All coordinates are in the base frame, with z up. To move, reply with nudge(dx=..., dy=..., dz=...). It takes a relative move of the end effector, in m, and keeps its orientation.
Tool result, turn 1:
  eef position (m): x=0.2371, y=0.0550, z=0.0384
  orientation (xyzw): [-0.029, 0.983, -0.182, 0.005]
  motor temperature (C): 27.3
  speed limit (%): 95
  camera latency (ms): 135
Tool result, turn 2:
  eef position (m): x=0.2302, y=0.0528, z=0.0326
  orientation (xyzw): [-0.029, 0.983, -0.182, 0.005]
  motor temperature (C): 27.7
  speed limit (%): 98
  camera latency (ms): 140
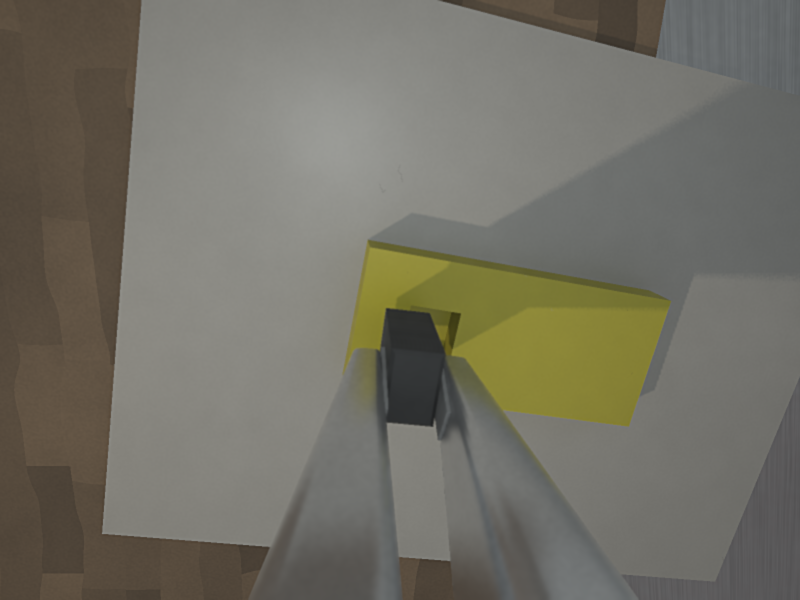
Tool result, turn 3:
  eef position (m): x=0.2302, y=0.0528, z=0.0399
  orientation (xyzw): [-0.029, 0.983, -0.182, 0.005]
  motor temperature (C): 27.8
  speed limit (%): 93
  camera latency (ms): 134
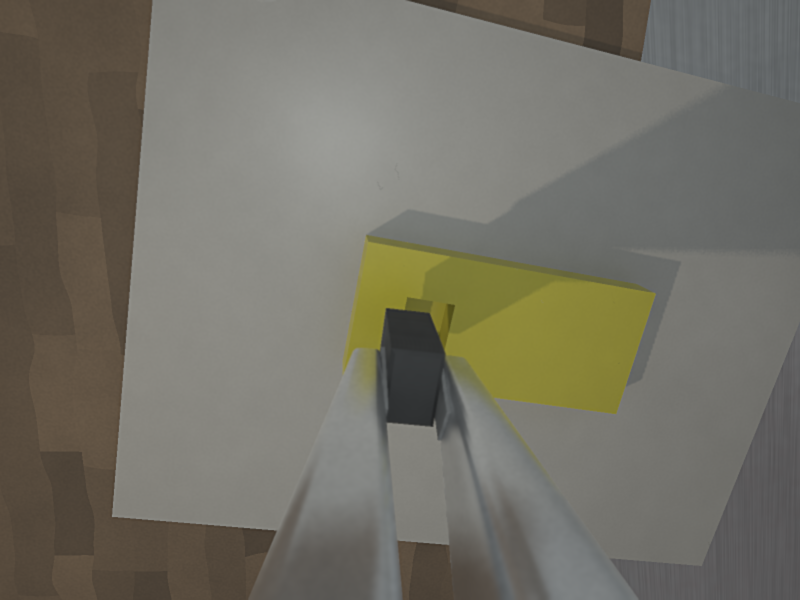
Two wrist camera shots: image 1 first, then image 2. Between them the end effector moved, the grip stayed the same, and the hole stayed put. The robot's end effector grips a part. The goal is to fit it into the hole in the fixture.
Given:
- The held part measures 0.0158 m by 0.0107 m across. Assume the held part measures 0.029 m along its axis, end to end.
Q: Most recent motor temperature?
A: 27.8 C
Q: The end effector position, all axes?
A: x=0.2302, y=0.0528, z=0.0399
